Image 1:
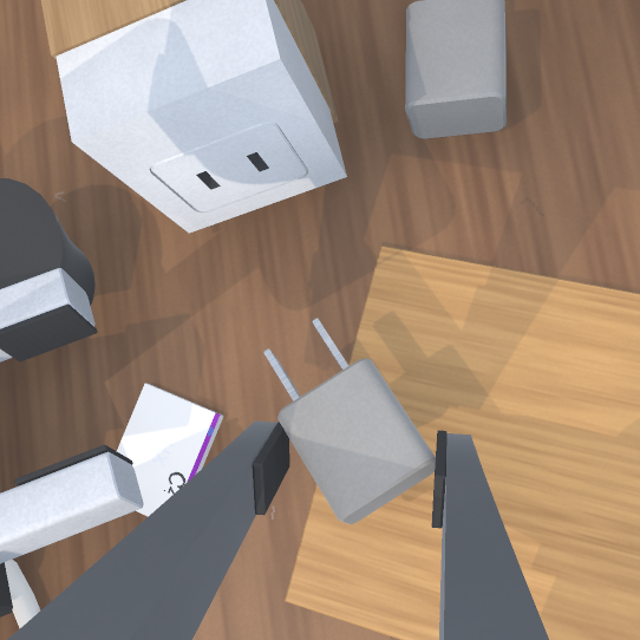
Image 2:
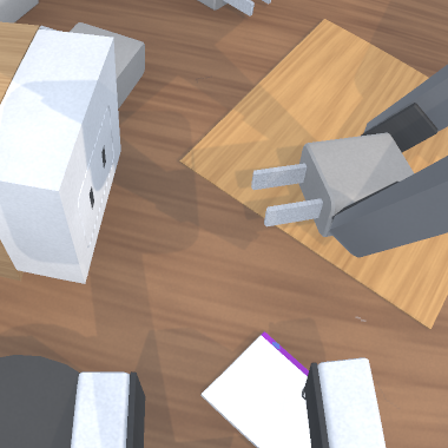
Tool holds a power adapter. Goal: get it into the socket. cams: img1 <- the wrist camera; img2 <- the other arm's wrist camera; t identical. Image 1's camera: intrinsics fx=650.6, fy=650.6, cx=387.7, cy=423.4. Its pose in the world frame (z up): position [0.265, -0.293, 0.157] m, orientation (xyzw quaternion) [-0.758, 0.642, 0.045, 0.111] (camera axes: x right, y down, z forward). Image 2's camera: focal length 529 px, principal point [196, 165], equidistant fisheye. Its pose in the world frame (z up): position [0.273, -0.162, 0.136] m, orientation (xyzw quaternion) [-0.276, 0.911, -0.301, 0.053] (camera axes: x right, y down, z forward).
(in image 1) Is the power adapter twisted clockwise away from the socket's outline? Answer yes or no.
Yes

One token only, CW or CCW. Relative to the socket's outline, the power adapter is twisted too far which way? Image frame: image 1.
CW

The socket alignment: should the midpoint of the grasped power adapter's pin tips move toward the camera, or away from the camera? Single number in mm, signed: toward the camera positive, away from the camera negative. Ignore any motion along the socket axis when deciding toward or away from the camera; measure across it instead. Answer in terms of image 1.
+2.6

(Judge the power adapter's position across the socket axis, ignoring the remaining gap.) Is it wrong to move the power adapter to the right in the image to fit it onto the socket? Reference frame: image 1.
Yes

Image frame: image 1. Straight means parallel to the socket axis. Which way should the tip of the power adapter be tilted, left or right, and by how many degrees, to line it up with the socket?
Right, 17 degrees

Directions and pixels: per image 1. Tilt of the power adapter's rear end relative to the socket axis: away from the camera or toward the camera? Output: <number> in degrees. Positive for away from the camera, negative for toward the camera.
-8

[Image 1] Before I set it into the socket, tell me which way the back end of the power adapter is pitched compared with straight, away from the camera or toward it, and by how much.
Toward the camera by 8°
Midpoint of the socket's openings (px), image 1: [233, 171]
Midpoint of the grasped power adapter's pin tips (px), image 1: [293, 338]
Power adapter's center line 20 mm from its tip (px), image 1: [338, 410]
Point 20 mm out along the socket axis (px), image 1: [251, 250]
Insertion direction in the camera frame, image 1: [-0.24, -0.96, 0.16]
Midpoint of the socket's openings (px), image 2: [98, 177]
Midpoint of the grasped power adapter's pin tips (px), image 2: [258, 198]
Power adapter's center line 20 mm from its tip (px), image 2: [329, 187]
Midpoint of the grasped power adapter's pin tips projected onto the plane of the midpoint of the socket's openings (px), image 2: [102, 173]
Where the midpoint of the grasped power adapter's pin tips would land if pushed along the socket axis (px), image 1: [255, 174]
